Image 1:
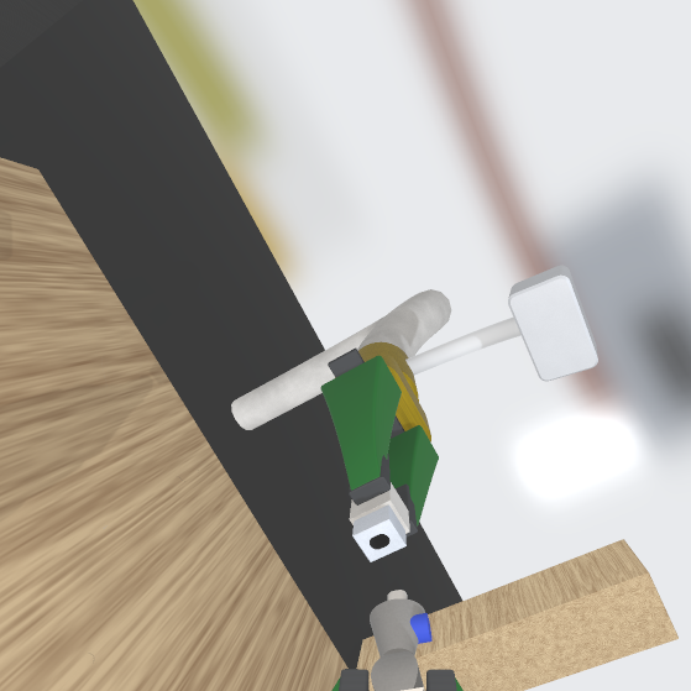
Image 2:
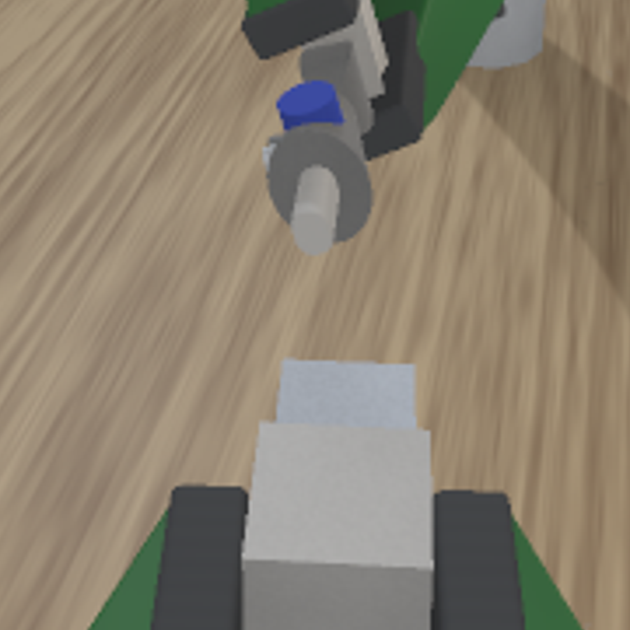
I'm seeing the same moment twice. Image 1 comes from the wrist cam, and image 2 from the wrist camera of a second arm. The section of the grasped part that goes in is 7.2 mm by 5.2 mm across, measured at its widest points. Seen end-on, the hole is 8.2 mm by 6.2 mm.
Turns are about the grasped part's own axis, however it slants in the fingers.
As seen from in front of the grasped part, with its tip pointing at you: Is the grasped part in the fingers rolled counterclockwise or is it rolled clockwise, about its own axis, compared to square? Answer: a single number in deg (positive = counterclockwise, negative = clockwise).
-13

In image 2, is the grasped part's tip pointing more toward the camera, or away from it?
toward

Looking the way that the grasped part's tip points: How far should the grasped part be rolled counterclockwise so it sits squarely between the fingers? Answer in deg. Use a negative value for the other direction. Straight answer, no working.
-13

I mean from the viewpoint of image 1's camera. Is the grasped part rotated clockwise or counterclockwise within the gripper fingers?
counterclockwise

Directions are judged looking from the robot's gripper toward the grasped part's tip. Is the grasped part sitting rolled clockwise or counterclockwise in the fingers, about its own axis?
counterclockwise
